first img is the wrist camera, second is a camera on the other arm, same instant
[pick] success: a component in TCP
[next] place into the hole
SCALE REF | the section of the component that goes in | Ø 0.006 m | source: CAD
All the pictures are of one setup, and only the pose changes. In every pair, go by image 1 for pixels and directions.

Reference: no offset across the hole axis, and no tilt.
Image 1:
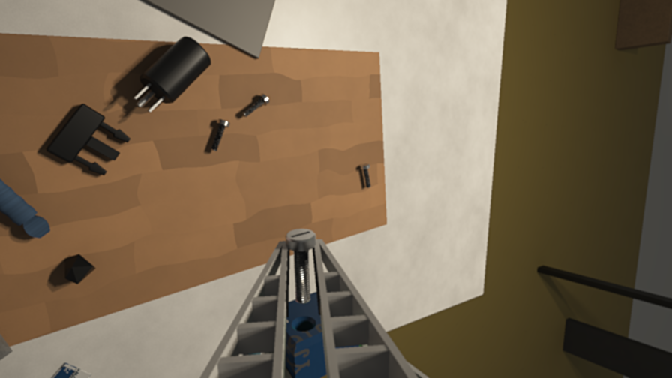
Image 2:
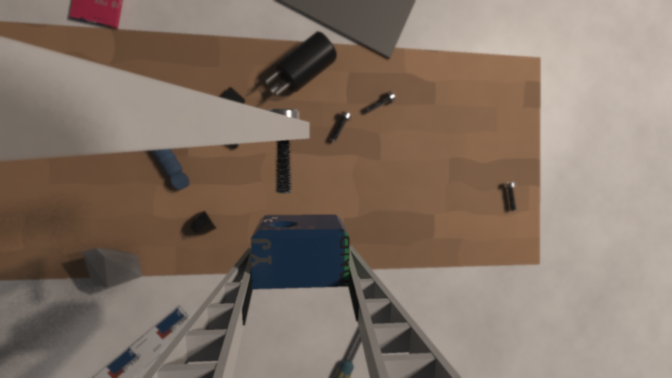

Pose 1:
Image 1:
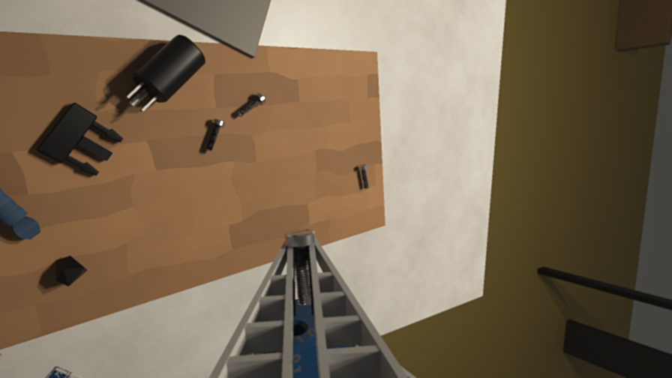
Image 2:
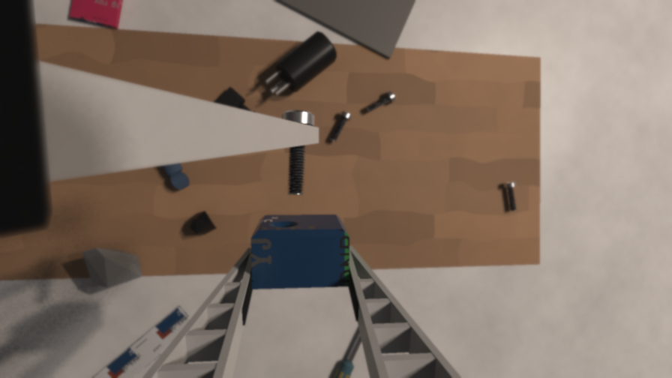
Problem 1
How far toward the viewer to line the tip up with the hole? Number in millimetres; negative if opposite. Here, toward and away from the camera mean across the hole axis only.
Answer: 0.7
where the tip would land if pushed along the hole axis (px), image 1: x=306, y=325

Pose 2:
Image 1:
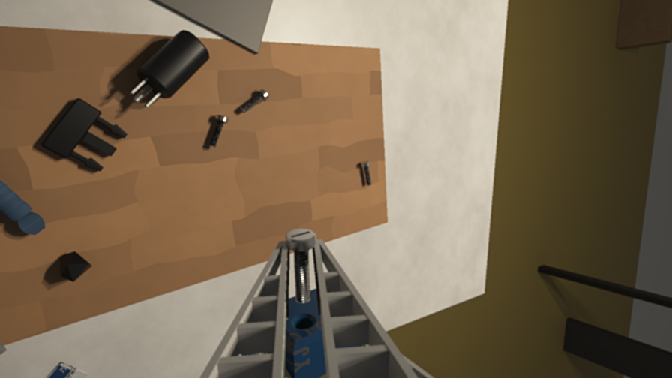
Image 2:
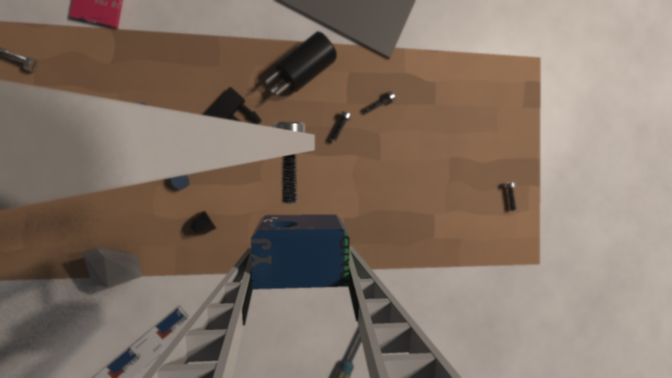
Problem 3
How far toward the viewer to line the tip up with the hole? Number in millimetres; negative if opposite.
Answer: 3.8
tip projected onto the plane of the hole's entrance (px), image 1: x=303, y=314

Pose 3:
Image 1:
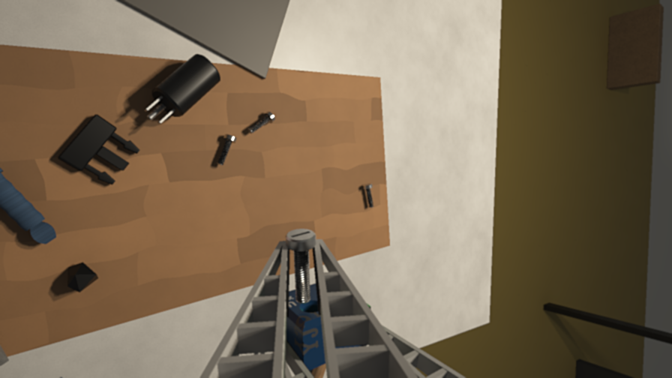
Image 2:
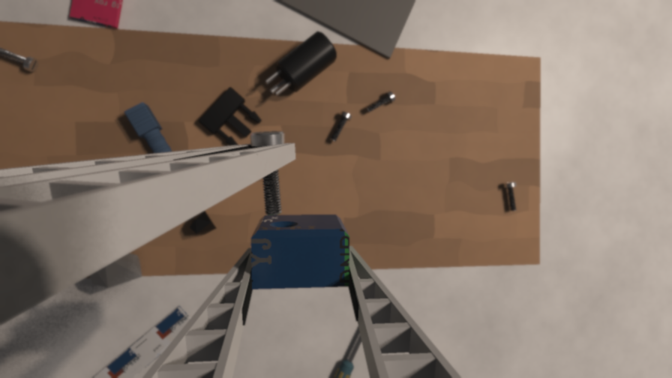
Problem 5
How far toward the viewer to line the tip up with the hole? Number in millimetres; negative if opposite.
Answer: -1.3
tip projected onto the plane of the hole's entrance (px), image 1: x=303, y=308

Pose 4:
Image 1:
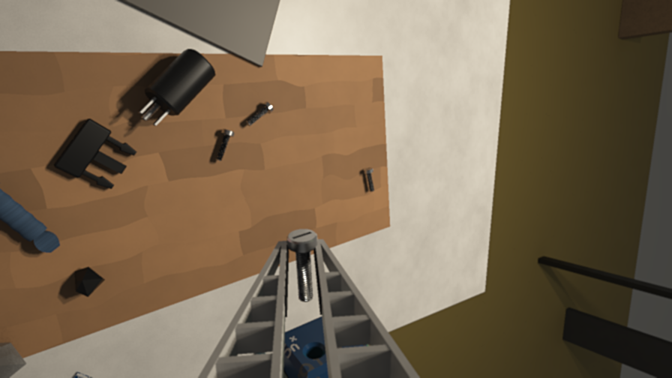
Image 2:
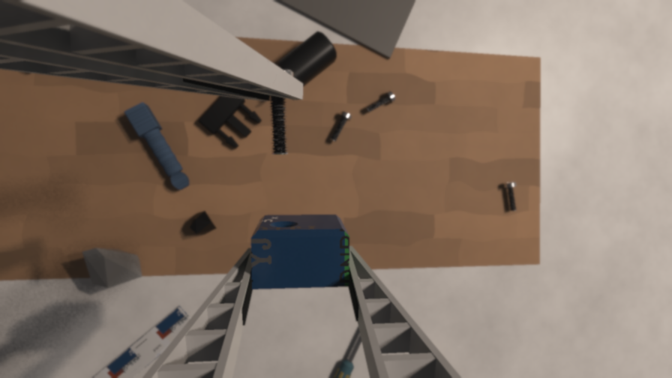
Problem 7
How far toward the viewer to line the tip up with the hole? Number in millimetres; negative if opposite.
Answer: 2.1
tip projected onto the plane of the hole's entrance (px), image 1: x=308, y=347
